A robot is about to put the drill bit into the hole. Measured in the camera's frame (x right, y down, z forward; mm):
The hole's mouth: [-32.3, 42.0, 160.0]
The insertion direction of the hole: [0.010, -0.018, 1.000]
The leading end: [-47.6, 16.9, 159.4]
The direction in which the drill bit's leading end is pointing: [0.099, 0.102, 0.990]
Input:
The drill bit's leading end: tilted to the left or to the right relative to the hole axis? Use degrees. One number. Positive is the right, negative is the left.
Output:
5

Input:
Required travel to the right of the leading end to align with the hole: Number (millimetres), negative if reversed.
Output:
15.3

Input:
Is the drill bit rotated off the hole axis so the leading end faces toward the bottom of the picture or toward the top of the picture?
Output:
down

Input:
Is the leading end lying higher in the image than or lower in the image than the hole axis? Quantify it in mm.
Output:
25.1 mm higher
